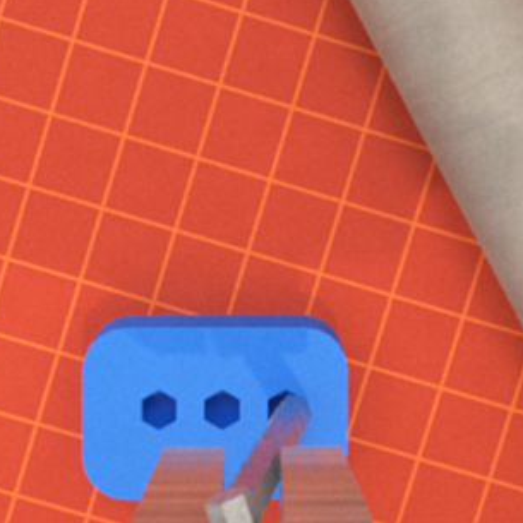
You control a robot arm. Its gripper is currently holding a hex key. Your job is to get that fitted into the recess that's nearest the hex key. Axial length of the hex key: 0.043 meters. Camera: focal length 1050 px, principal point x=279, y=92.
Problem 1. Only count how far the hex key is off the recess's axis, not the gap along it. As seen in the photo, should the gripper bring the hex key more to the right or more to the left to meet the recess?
It should bring it more to the left.

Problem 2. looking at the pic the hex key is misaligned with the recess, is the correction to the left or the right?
to the left

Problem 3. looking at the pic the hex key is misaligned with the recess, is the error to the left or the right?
to the right

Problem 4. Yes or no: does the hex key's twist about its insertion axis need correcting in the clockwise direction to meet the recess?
Yes

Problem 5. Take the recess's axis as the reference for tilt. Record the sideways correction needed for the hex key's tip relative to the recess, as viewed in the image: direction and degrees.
Left, 11.1°

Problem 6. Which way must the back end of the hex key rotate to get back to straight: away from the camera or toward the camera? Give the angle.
Away from the camera, 4.3°

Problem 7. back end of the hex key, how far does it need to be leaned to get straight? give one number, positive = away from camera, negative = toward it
+4.3°
